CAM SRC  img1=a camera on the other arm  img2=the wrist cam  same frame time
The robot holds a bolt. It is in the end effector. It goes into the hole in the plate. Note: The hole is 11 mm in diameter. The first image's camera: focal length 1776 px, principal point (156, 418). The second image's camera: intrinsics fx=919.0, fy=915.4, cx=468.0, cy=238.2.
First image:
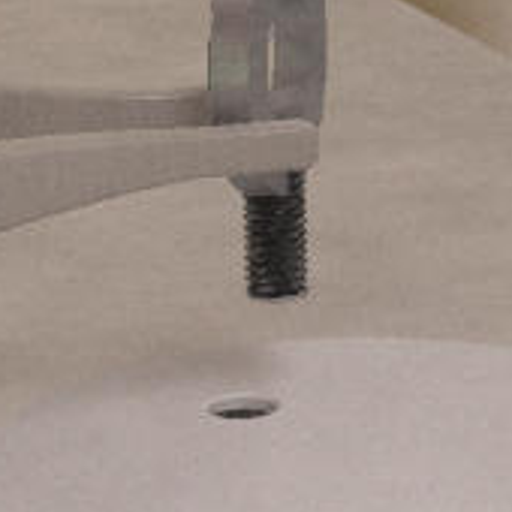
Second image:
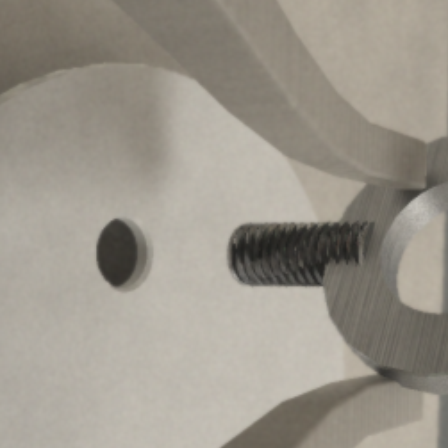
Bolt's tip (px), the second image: (244, 254)
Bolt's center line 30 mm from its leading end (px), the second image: (421, 254)
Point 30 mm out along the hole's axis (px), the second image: (290, 252)
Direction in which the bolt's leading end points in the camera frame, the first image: [0.05, 0.94, 0.34]
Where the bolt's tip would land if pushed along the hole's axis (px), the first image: (279, 401)
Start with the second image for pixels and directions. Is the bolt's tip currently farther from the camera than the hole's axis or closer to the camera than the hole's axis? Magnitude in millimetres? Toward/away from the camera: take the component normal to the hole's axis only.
Farther, 6.1 mm
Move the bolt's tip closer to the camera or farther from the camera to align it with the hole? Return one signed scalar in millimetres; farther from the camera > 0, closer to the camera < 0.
-6.1
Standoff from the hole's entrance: 17.8 mm
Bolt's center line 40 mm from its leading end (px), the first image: (270, 34)
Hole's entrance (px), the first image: (241, 405)
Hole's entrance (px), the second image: (125, 252)
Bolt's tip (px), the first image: (276, 294)
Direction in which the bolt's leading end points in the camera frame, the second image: [-0.93, 0.01, 0.37]
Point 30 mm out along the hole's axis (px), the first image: (235, 221)
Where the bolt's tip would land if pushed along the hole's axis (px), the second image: (152, 254)
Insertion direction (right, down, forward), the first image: [0.05, 0.94, 0.34]
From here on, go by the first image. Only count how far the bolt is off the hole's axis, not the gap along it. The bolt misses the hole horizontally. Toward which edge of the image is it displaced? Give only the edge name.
right
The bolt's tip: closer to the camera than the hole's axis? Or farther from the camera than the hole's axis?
Farther
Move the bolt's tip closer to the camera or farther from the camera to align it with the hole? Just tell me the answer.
Closer
